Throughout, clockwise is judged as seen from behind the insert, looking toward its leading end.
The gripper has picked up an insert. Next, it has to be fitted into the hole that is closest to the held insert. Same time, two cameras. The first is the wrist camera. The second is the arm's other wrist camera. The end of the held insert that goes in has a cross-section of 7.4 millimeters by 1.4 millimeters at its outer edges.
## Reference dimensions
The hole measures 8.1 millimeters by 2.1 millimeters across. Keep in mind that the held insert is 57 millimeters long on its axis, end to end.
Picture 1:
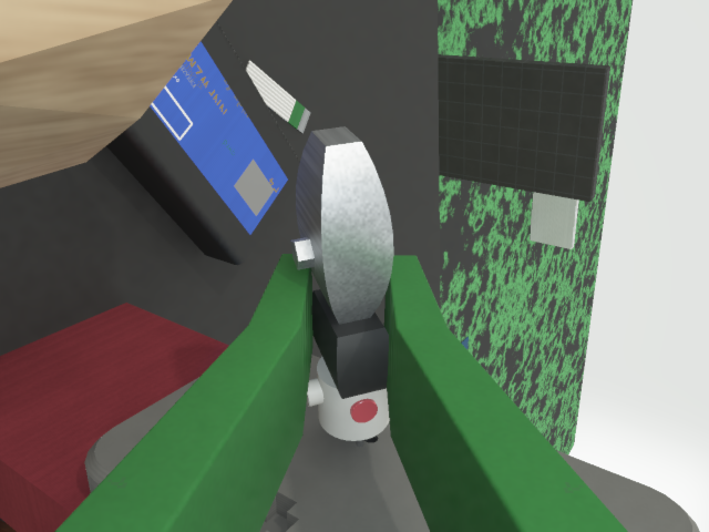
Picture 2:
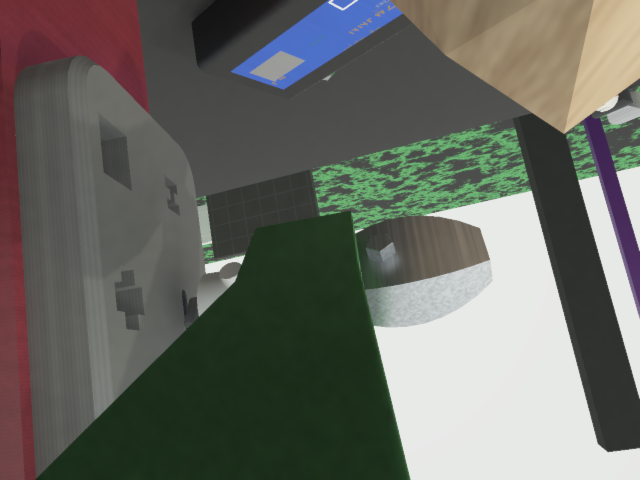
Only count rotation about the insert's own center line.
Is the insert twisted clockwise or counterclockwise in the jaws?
counterclockwise
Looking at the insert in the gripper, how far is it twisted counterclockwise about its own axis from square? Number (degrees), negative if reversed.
17.2
